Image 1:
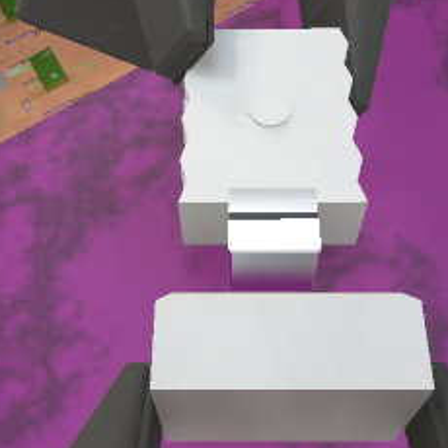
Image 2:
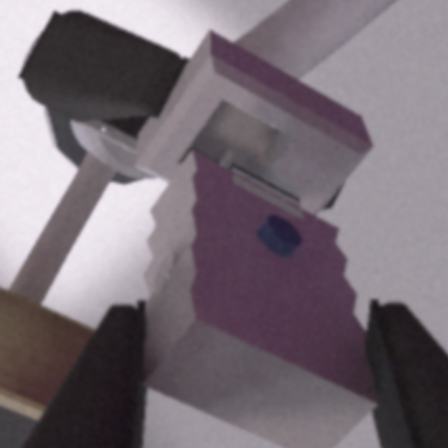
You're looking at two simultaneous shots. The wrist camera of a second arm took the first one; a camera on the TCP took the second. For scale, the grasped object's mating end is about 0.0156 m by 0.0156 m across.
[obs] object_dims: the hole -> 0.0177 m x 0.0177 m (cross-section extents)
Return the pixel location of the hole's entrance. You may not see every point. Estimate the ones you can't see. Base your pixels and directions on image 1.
(255, 325)
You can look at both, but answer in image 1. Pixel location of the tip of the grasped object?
(273, 272)
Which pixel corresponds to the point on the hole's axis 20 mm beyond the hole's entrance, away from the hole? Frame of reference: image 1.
(253, 225)
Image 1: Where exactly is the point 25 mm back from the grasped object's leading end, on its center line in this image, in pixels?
(268, 157)
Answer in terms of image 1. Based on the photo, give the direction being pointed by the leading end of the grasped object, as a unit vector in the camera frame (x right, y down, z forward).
[0.00, 0.83, -0.55]
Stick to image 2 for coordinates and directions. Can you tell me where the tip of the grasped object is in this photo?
(242, 191)
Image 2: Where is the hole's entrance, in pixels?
(236, 151)
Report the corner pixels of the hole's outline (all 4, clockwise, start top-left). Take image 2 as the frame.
(223, 100), (294, 139), (248, 199), (178, 162)
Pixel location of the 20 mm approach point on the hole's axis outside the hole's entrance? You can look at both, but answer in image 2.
(240, 205)
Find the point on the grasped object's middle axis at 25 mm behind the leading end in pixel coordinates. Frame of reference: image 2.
(249, 270)
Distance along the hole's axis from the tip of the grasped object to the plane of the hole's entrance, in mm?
8.6 mm
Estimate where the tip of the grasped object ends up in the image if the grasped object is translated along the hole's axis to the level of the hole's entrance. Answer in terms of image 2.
(240, 168)
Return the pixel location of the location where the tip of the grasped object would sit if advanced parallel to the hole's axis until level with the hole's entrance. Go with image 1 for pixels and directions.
(274, 318)
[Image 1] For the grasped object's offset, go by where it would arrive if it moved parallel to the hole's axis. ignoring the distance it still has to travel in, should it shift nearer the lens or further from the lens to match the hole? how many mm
further from the lens, 3.1 mm
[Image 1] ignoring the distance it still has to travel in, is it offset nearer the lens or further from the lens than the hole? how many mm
nearer the lens, 3.1 mm
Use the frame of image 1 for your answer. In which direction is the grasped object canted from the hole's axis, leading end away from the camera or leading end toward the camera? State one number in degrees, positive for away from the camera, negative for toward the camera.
-0.3
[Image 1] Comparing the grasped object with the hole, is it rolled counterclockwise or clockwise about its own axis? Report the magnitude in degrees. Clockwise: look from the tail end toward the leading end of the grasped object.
0.0°
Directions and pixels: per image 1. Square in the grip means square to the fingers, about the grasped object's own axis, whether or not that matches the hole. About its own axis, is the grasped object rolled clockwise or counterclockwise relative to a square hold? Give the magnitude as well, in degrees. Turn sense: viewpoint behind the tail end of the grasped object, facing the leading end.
Clockwise, 32.0°
